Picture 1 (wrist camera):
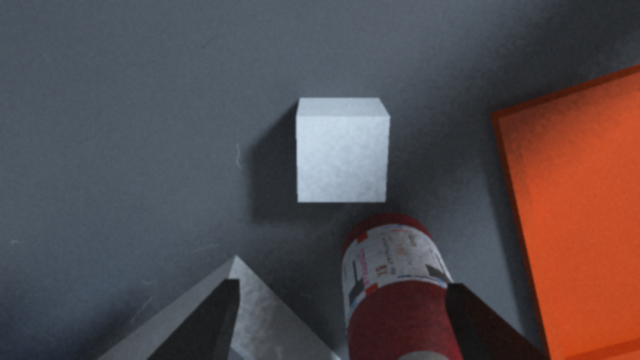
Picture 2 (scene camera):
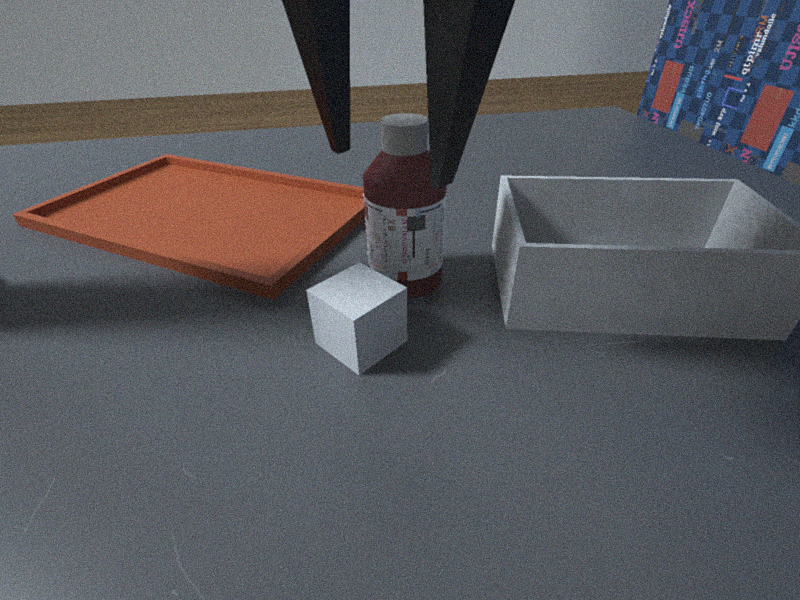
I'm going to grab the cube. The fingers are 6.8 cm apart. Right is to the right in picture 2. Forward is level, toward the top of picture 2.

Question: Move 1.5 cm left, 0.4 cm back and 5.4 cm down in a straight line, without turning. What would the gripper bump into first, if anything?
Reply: Nothing
